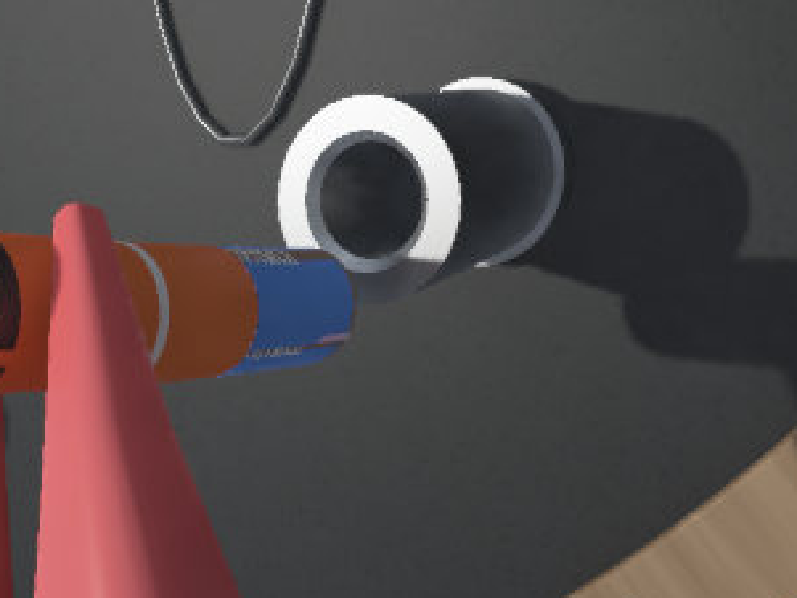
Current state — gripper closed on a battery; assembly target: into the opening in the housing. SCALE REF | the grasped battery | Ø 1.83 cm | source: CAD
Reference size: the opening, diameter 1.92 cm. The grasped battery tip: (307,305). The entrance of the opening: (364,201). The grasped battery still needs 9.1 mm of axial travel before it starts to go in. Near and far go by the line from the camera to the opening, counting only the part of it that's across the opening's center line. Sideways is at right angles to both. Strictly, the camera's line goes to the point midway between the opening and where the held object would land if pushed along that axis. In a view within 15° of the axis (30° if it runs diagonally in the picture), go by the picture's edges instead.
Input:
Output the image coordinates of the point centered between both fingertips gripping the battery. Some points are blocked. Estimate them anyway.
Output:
(23,259)

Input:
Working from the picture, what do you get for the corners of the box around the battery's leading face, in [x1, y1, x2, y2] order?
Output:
[260, 247, 357, 363]

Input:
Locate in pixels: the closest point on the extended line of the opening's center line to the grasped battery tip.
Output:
(333,208)

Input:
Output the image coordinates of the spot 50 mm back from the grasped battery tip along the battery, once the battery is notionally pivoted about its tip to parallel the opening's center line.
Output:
(56,377)

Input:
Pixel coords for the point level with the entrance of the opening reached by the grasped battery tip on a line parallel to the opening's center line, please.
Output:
(338,294)

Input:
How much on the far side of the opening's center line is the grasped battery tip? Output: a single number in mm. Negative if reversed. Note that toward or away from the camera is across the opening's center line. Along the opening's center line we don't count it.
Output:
9

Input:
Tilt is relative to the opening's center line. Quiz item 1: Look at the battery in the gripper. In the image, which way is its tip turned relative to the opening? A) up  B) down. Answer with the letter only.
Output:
B

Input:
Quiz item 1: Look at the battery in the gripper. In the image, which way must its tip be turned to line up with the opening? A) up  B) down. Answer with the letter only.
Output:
A

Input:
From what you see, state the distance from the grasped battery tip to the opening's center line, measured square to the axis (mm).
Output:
16 mm
